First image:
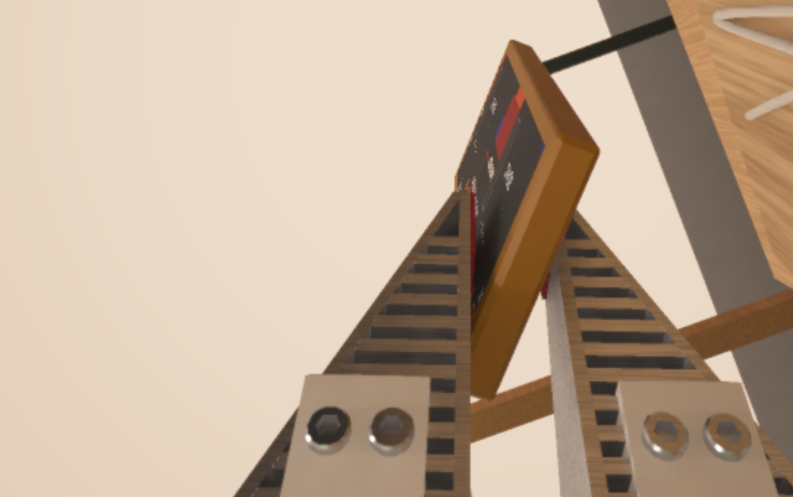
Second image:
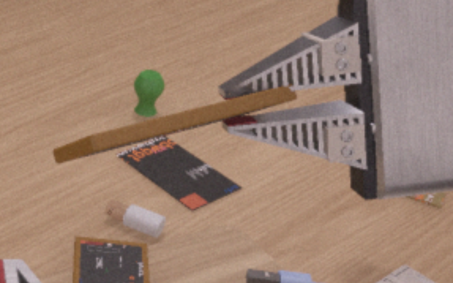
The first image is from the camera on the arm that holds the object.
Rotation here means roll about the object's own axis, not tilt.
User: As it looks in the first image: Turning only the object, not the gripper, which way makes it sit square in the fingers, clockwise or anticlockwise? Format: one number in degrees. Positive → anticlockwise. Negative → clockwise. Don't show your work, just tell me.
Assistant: 20
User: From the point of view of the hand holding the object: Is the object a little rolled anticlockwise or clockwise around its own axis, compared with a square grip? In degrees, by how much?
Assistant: Clockwise, 20°
